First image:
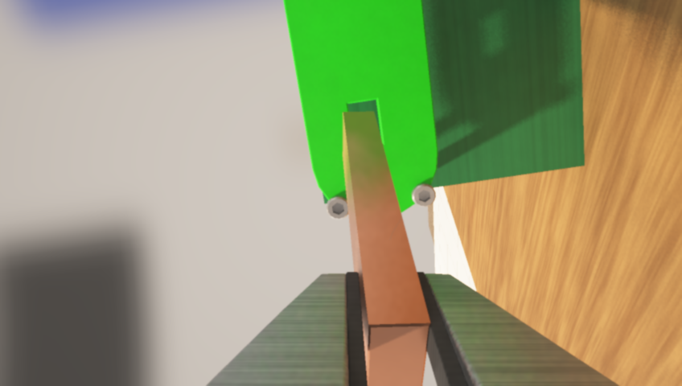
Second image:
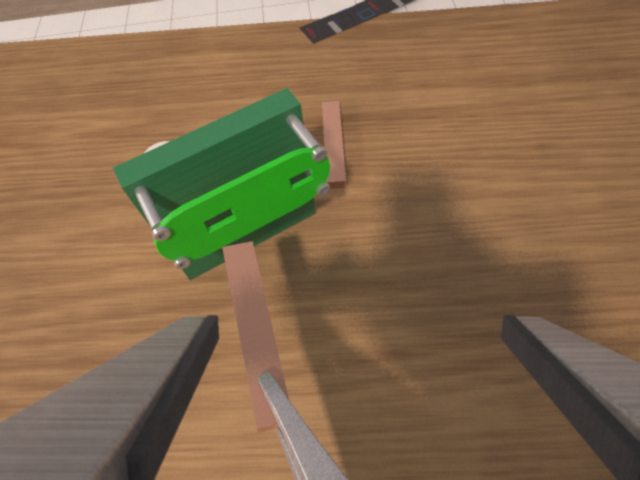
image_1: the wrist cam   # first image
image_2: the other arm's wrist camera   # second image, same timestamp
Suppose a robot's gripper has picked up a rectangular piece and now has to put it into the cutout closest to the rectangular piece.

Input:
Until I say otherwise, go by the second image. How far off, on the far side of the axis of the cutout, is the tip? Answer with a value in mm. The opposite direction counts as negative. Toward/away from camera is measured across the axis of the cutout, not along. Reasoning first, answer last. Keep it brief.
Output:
Tip at [238, 248], cutout at [220, 220]
Gap along the axis ≈ 17.8 mm
Pushed straight in, it lands at [219, 216]
Its miss has a component of 3.7 px nearer to the camera
Scale that way ≈ 1.45 px/mm
Offset = 3.7 / 1.45 = 2.6 mm
So: -2.6
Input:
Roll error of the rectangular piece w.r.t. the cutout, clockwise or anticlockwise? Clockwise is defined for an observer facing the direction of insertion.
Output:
clockwise
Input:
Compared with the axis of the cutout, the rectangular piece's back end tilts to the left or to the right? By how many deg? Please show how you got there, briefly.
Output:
Tip at [238, 248]
50 mm back along its center line: [264, 372]
If it were straight, that would be at [300, 356]
The difference has a component of 39.2 px to the left
At about 3.01 px/mm, that's 39.2 / 3.01 = 13.0 mm
Its back end leans asin(13.0 / 50) = 15° that way, so its tip points to the right
So: 15° left
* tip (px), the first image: [358, 134]
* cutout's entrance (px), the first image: [365, 124]
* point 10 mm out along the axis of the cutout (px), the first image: [367, 129]
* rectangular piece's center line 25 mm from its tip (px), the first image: [366, 186]
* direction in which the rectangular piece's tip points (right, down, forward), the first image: [-0.04, -0.50, 0.87]
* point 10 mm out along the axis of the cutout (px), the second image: [230, 238]
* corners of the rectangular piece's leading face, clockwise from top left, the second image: [222, 246], [252, 241], [253, 250], [224, 256]
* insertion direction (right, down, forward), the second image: [-0.51, -0.72, 0.47]
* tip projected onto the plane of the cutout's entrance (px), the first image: [355, 124]
